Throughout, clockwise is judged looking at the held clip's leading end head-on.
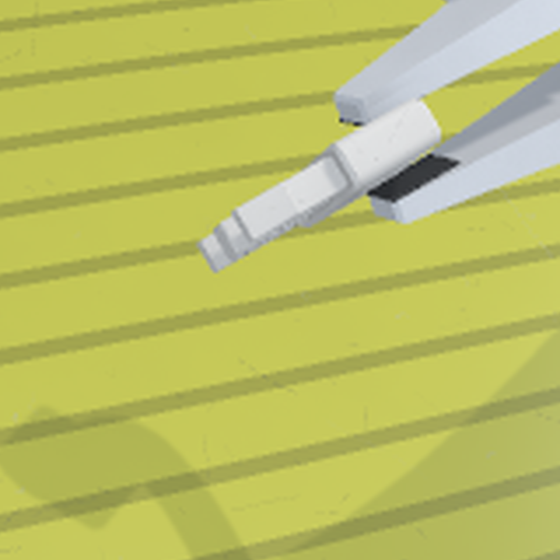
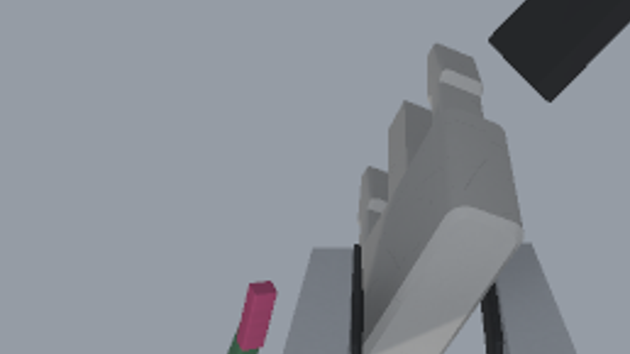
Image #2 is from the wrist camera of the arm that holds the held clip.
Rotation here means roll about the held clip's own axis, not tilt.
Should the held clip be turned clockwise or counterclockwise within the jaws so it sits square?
Clockwise
